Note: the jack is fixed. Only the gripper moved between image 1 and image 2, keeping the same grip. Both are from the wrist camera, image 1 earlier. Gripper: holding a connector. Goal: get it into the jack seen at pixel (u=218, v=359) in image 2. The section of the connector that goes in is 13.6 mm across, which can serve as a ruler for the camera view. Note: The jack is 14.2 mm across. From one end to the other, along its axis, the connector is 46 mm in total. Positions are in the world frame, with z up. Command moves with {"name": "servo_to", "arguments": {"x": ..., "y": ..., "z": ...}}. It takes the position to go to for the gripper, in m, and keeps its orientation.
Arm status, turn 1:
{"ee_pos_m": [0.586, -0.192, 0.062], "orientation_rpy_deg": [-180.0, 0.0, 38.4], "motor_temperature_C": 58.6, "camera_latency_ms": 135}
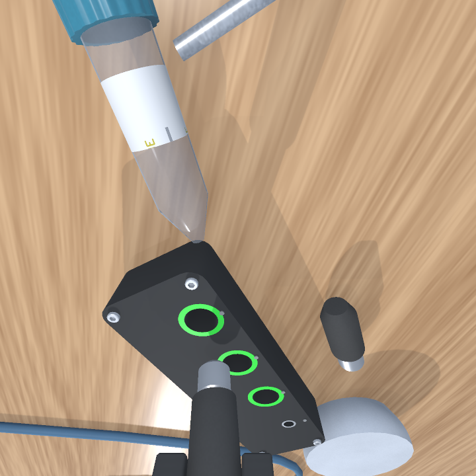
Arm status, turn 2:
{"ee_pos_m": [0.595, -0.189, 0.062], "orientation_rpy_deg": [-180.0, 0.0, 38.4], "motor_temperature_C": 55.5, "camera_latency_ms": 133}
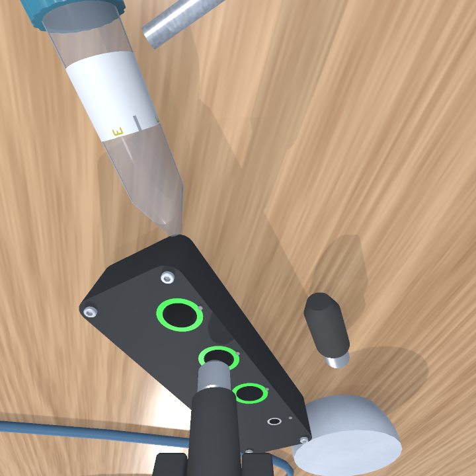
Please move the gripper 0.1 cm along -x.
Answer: {"name": "servo_to", "arguments": {"x": 0.594, "y": -0.189, "z": 0.062}}
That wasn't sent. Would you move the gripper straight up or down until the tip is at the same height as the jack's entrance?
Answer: {"name": "servo_to", "arguments": {"x": 0.595, "y": -0.189, "z": 0.056}}
